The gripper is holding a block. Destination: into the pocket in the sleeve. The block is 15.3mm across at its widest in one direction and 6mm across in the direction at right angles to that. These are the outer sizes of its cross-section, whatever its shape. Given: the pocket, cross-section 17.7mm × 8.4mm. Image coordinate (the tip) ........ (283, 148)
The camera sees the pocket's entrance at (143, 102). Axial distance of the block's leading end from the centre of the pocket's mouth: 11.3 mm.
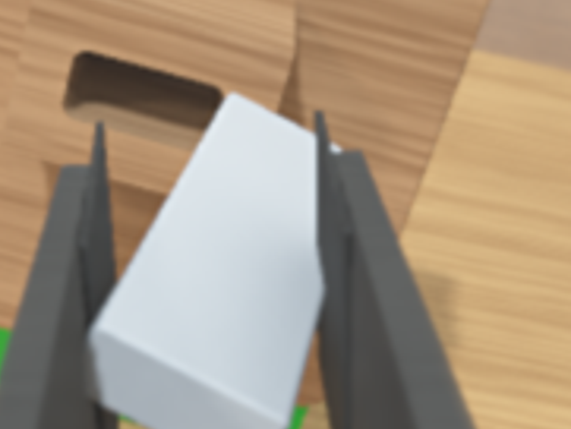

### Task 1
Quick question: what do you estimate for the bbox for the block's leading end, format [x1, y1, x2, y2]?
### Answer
[206, 90, 361, 206]

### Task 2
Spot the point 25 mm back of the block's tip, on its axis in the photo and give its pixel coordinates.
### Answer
(244, 241)

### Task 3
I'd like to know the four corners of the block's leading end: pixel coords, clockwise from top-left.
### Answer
(230, 90), (361, 158), (334, 206), (206, 138)

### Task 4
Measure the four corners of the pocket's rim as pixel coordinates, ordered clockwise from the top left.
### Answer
(75, 46), (229, 88), (208, 156), (58, 115)

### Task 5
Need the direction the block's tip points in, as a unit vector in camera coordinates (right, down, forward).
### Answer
[0.22, -0.43, 0.88]

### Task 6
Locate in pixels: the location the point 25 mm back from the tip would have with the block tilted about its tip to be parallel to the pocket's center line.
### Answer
(280, 251)

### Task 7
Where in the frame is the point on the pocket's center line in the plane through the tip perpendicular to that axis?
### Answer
(132, 138)

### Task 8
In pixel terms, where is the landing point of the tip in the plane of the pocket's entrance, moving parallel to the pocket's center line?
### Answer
(284, 111)

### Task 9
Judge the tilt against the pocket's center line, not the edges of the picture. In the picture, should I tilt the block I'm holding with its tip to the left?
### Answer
Yes

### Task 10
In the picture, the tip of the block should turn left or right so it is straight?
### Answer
left

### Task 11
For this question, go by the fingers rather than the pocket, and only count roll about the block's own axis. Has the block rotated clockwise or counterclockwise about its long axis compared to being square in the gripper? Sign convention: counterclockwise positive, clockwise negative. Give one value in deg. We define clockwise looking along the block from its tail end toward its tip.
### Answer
-28.3

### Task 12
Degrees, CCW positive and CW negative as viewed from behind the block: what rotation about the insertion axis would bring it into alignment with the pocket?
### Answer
10.0°

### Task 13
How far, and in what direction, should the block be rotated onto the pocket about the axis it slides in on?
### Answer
10.0 degrees counterclockwise

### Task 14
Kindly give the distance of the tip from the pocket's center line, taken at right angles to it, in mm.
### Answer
16
